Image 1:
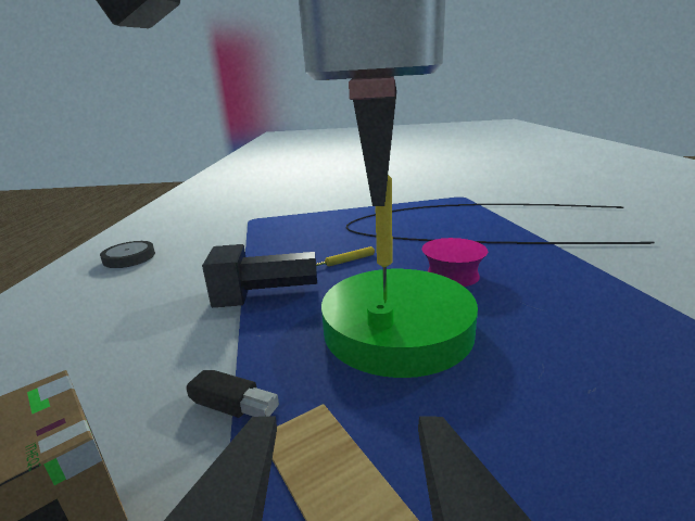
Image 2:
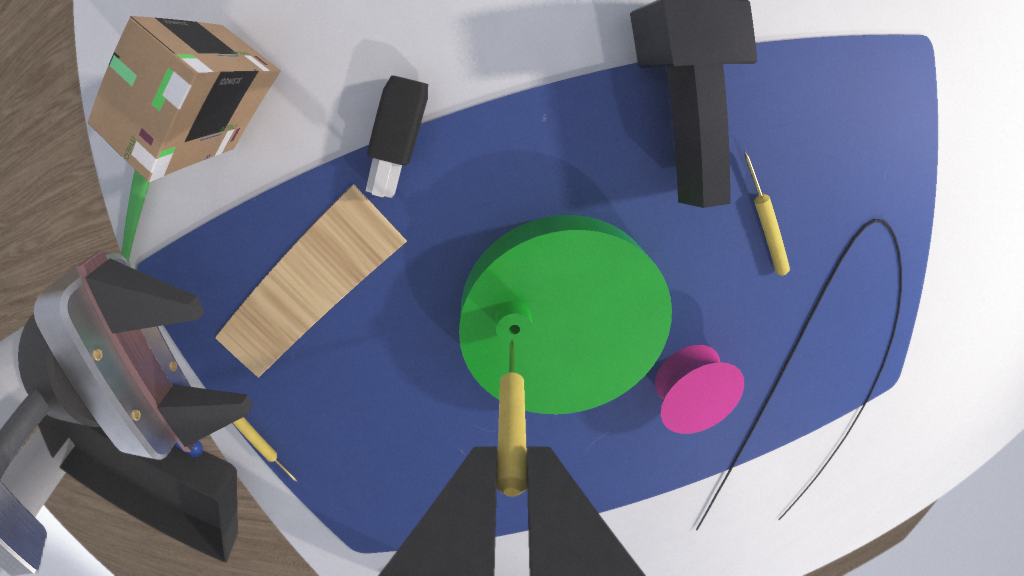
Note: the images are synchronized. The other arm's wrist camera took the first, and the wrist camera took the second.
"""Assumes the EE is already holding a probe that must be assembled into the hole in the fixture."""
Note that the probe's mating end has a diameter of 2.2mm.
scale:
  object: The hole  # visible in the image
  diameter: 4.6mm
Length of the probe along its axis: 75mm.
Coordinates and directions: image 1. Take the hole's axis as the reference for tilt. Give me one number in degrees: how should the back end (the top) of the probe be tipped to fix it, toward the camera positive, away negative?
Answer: -4°
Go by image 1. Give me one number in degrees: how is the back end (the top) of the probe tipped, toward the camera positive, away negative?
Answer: +4°
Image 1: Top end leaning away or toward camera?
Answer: toward
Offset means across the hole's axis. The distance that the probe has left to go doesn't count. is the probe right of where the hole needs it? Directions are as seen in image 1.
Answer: yes
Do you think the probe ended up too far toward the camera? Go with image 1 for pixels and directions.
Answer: Yes
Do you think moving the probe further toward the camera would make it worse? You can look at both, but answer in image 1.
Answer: Yes
